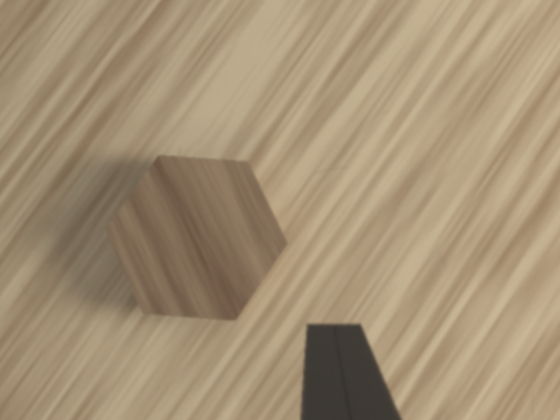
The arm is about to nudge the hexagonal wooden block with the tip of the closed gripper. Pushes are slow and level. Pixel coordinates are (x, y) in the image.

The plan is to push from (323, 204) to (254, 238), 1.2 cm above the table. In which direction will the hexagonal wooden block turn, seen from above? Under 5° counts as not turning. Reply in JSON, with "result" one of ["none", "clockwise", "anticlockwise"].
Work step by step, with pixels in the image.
In the image, it goes mostly left.
The center of mass is at (199, 237).
The push's line passes below the center of mass.
Pushing left, below the center of mass, turns it clockwise.
Answer: {"result": "clockwise"}
